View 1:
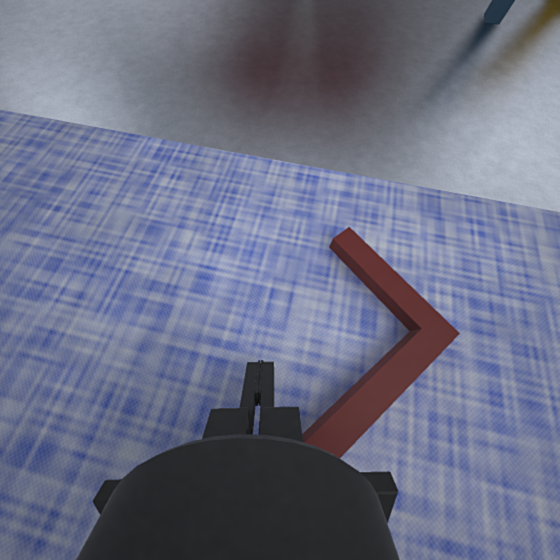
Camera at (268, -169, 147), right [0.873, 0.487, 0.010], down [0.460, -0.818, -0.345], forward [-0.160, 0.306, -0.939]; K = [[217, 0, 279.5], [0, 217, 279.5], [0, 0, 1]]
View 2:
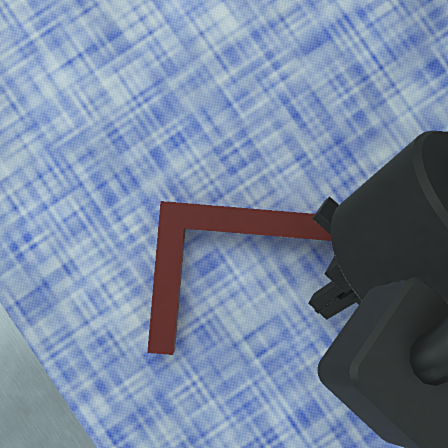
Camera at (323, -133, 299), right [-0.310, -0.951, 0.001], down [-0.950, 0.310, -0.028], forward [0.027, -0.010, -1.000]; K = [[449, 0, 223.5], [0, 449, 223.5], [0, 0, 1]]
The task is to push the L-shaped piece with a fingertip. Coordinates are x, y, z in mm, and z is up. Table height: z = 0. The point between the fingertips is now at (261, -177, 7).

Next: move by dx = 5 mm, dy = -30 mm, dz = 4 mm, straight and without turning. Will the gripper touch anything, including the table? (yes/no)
no

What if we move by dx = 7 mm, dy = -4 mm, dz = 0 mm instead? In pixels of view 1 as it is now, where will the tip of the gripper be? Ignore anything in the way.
(267, 379)
